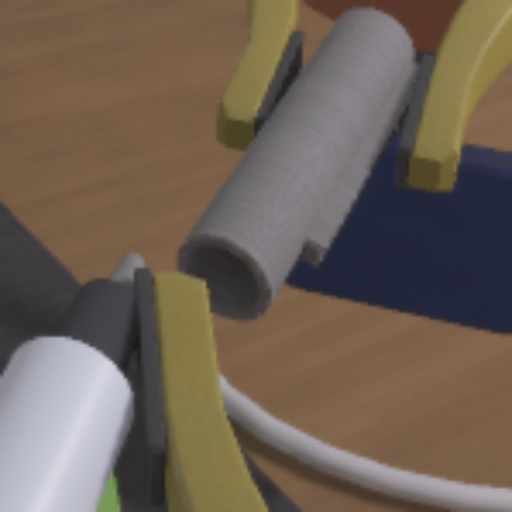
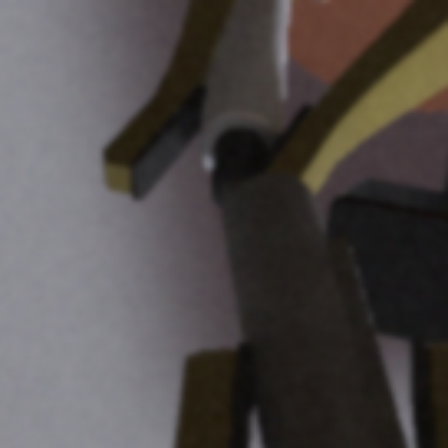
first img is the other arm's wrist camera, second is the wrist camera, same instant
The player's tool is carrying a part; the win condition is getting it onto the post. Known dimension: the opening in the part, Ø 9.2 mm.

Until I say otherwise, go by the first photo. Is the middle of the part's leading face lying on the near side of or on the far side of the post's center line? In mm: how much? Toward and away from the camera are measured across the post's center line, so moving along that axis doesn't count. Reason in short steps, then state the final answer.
The first photo: leading end at (221, 279), post at (133, 262)
The second photo: leading end at (269, 210), post at (232, 223)
Let g be the gap along the axis, d the offset away from the first photo's camera, and s the offset to the right in the first photo
s ≈ 9.2 mm
In the first photo it looks 3.0 mm out along the axis: 0.67 g - 0.74 d + 0.03 s = 3.0
In the second photo it looks 4.2 mm across the axis (right is positive): -0.4 d + 0.92 s = 4.2
Solving: g = 15.8 mm, d = 10.7 mm
=> far side, 10.7 mm

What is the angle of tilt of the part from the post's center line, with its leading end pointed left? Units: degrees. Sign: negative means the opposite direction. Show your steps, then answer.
Leading end at (221, 279)
50 mm back along its center line: (372, 45)
If it were straight, that would be at (310, 55)
The difference has a component of 51.7 px right
At about 7.35 px/mm, that's 51.7 / 7.35 = 7.0 mm
Its rear end leans asin(7.0 / 50) = 8° that way, so its leading end points left
=> 8

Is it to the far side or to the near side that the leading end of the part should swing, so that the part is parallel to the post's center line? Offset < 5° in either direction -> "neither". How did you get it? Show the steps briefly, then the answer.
Leading end at (221, 279)
50 mm back along its center line: (372, 45)
If it were straight, that would be at (310, 55)
The difference has a component of 39.3 px to the near side
At about 6.08 px/mm, that's 39.3 / 6.08 = 6.5 mm
Its rear end leans asin(6.5 / 50) = 7° that way, so its leading end points to the far side
=> near side
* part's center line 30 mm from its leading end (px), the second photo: (311, 397)
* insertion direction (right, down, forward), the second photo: [-0.02, -0.37, 0.93]
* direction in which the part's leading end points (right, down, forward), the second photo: [-0.19, -0.44, 0.88]
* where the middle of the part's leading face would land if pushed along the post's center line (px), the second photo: (273, 140)
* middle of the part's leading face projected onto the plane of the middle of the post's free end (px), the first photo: (183, 376)
